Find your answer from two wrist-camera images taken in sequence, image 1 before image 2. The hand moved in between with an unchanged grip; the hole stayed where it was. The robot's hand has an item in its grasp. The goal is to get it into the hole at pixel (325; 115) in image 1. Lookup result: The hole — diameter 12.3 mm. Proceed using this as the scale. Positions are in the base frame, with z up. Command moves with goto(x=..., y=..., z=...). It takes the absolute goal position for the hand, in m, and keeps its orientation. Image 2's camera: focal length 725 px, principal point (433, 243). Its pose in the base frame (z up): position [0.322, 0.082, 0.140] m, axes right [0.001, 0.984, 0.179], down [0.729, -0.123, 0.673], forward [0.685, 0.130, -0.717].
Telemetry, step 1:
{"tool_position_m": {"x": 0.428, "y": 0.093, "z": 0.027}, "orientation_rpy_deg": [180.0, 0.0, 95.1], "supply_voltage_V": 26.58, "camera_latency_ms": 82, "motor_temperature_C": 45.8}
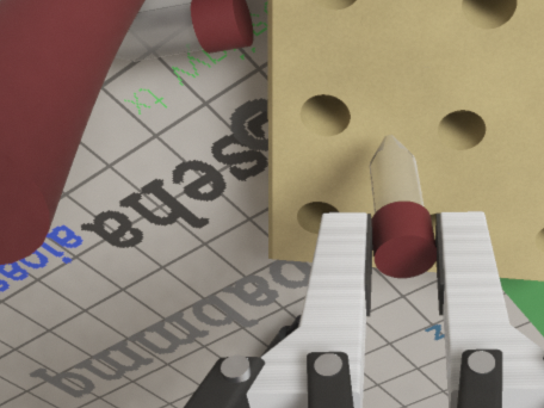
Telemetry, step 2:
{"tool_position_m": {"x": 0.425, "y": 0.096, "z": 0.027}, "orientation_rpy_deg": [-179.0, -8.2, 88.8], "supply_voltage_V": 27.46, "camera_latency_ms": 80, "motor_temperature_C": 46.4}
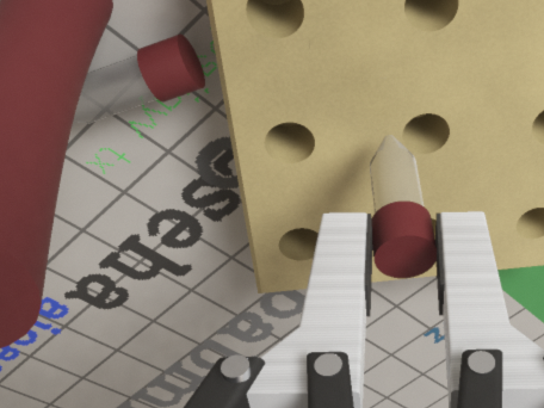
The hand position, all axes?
{"x": 0.425, "y": 0.096, "z": 0.027}
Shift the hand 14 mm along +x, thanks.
goto(x=0.439, y=0.096, z=0.027)
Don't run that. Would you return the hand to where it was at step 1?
goto(x=0.428, y=0.093, z=0.027)
